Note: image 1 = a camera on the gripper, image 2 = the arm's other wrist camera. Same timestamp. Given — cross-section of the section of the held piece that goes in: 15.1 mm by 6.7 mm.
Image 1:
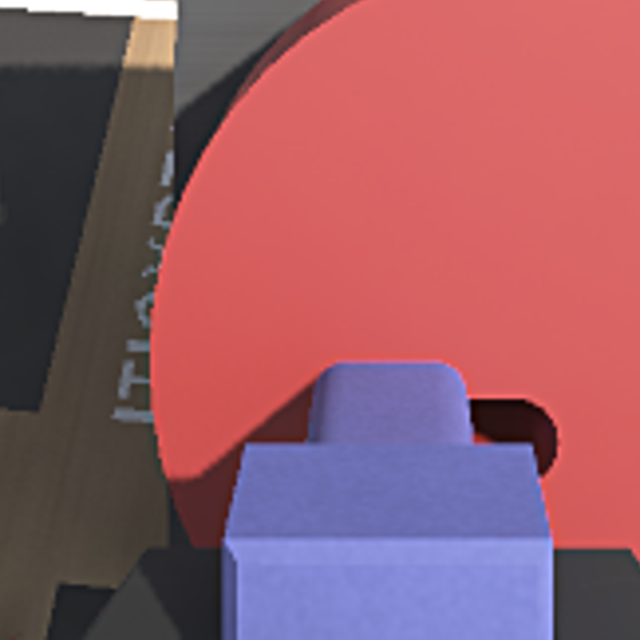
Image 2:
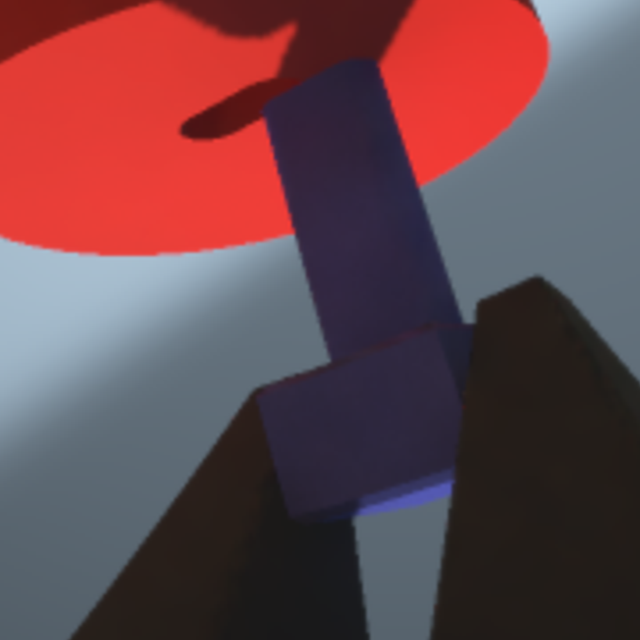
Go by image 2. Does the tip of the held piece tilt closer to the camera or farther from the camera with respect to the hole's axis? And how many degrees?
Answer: 0.0°
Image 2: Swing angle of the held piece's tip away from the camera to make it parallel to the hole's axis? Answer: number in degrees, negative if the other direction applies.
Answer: 0.0
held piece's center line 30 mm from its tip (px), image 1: (388, 575)
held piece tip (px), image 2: (320, 89)
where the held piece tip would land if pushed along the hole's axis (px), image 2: (319, 88)
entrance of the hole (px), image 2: (241, 110)
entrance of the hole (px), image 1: (473, 442)
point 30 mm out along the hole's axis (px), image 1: (497, 633)
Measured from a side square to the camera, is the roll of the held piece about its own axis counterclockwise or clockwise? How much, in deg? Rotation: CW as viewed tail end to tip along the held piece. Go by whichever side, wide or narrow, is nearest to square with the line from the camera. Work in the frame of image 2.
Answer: counterclockwise, 30.8°
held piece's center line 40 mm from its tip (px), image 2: (425, 432)
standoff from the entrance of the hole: 0.1 mm
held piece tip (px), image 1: (390, 397)
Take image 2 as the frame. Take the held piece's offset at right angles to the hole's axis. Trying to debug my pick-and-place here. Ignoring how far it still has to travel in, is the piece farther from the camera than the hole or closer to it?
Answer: Closer
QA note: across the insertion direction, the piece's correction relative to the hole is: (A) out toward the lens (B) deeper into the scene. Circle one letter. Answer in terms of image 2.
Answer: B
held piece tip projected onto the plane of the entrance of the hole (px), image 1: (390, 396)
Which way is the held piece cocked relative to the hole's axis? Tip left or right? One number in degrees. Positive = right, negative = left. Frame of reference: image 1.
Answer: 0.0
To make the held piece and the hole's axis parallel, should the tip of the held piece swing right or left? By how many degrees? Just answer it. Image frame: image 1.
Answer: 0.0°
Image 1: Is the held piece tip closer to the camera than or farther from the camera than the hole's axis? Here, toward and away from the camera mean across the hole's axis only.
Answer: closer
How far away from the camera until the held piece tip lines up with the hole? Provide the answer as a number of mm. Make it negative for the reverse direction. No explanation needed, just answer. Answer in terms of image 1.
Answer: +4.7
